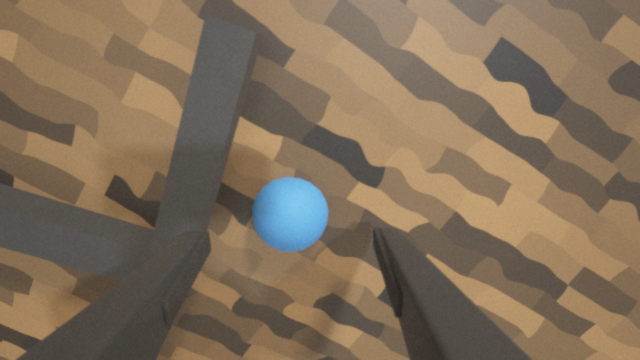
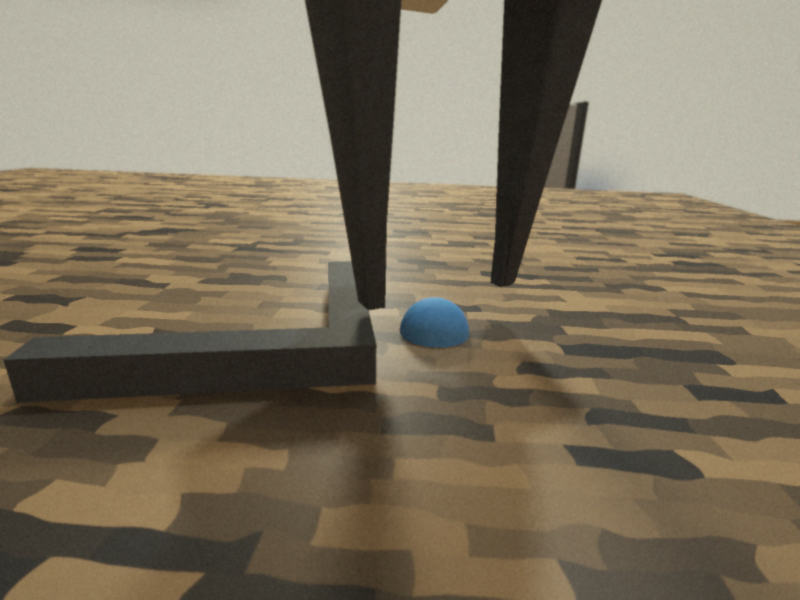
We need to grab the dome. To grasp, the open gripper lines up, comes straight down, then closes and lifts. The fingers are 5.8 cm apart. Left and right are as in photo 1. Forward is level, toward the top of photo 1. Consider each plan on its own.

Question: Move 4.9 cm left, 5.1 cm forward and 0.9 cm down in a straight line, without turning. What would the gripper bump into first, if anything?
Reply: The L-shaped piece

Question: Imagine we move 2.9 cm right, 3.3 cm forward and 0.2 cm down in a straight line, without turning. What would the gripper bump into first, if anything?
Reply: Nothing

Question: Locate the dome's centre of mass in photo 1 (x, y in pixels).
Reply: [289, 219]

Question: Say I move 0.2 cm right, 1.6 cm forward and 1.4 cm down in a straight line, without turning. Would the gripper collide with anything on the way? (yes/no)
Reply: yes
